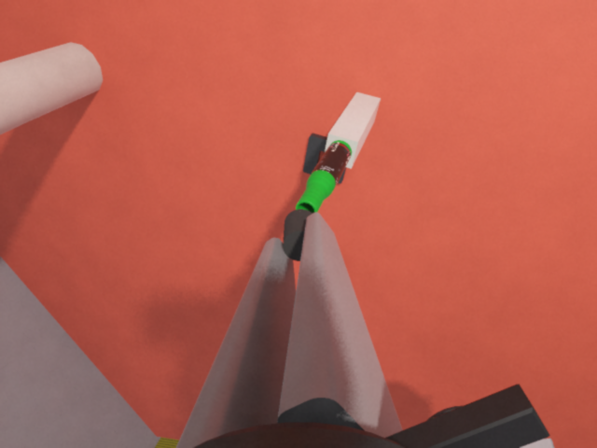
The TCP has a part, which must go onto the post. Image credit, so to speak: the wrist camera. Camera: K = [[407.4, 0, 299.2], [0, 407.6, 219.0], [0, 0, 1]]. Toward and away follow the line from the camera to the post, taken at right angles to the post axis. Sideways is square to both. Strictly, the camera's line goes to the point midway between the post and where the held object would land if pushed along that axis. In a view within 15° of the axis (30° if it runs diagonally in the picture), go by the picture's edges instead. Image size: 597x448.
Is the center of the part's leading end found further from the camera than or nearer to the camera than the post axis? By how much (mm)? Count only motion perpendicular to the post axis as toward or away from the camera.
0 mm
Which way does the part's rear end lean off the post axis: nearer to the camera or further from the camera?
Nearer
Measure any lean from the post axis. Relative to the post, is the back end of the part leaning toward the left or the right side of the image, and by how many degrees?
Toward the right side, 14 degrees
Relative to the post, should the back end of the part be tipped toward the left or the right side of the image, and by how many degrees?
Toward the left side, 14 degrees
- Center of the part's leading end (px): (300, 223)
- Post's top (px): (305, 210)
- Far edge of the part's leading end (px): (294, 236)
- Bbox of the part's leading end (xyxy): [284, 208, 316, 237]
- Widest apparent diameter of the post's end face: 22 px
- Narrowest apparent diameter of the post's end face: 17 px
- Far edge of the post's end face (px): (301, 217)
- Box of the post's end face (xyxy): [295, 200, 316, 219]
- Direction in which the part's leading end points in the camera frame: [0.00, -0.47, 0.88]
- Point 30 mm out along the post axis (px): (286, 244)
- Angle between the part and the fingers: 0°
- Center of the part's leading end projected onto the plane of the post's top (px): (307, 211)
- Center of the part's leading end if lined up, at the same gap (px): (299, 221)
